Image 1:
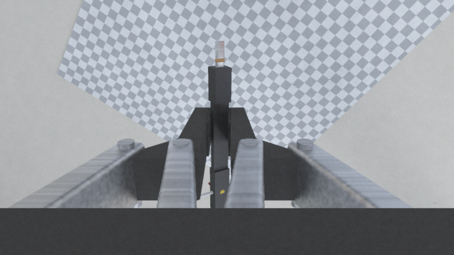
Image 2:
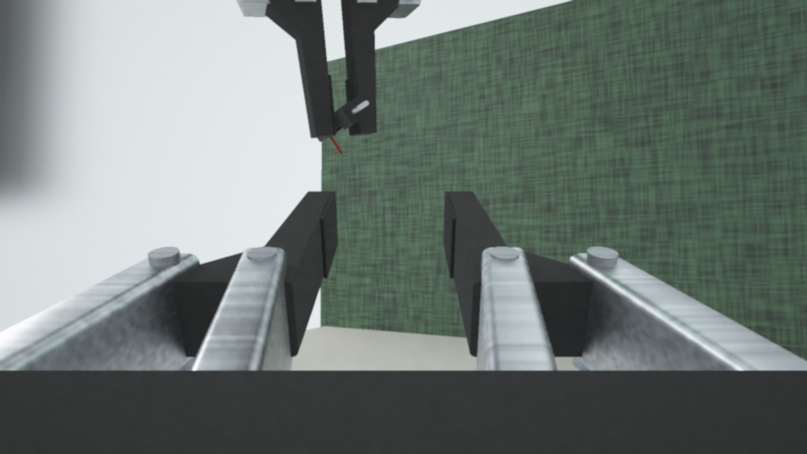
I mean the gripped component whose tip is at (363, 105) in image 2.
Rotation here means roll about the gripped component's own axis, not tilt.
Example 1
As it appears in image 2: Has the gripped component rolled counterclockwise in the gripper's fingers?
yes
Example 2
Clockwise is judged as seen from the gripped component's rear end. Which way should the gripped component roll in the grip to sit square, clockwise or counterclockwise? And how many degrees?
counterclockwise, 29°
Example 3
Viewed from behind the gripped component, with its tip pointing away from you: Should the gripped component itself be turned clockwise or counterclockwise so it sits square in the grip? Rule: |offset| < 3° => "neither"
counterclockwise
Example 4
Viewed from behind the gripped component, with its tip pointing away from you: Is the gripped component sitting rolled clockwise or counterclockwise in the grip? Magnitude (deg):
clockwise, 29°
